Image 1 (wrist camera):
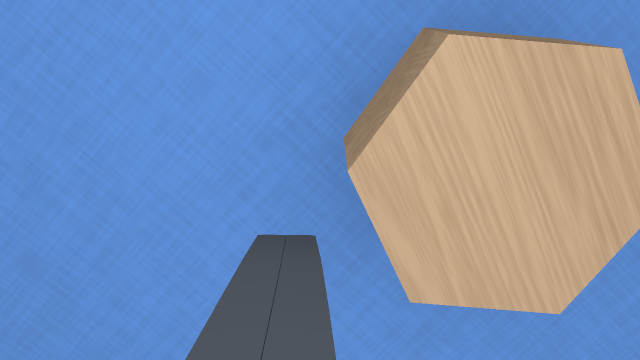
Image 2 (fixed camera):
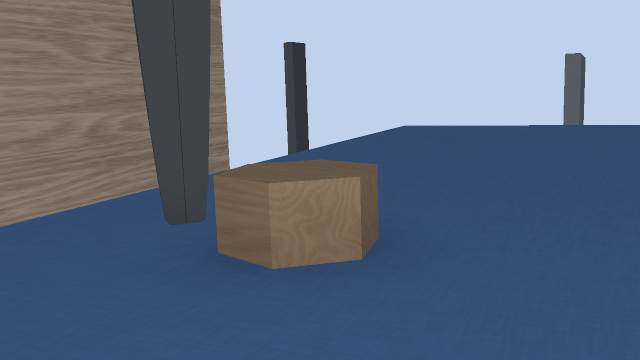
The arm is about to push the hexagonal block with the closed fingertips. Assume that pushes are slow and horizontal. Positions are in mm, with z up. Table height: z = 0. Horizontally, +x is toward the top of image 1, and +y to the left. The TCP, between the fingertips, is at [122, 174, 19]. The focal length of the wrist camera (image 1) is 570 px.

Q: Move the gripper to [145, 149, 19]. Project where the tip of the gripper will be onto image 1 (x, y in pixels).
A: [387, 155]

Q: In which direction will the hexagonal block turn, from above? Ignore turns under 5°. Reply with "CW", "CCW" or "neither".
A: CW
